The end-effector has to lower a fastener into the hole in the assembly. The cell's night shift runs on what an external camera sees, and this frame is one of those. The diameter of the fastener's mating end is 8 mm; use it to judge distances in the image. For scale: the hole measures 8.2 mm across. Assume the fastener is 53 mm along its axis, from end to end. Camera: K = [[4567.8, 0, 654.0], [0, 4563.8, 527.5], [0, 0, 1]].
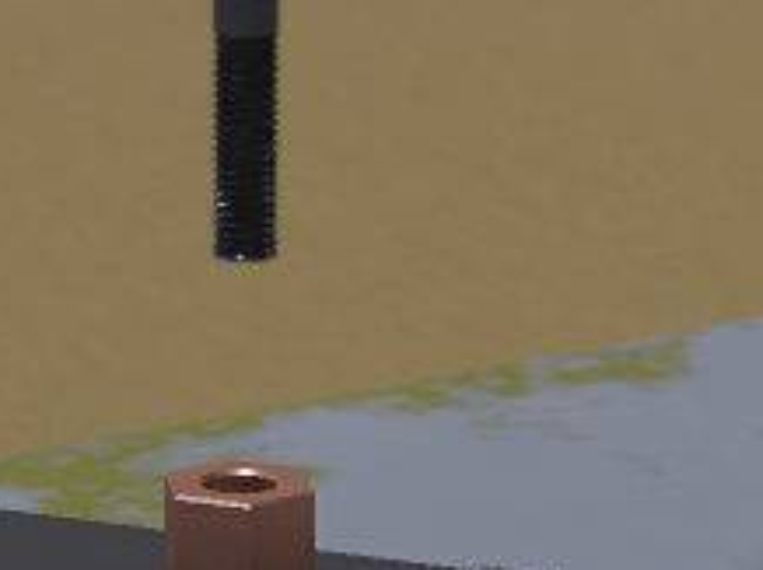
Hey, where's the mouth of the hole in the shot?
(239, 481)

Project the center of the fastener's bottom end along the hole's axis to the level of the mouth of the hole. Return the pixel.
(244, 383)

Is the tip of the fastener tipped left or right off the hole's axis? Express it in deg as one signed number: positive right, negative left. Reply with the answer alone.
0

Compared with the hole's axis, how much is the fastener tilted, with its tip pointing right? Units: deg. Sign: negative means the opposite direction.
0

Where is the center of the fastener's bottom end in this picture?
(245, 255)

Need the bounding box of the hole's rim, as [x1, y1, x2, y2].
[202, 470, 277, 492]

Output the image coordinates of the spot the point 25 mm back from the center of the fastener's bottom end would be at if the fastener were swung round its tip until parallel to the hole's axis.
(246, 47)

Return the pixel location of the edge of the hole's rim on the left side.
(202, 481)

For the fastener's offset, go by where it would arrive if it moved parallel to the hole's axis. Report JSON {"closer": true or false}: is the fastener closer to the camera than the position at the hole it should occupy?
{"closer": false}

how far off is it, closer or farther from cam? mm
farther, 40 mm

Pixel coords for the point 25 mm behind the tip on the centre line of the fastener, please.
(245, 46)

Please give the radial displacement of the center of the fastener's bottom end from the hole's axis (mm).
40 mm
